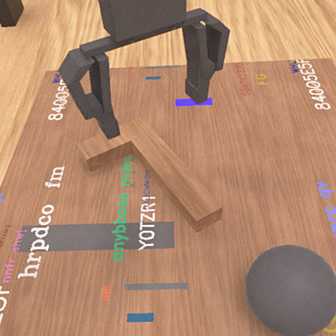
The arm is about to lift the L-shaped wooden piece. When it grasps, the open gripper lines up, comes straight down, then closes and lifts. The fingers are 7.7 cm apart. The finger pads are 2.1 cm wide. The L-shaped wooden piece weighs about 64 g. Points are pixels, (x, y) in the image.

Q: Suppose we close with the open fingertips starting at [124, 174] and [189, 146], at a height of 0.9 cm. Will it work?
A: Yes
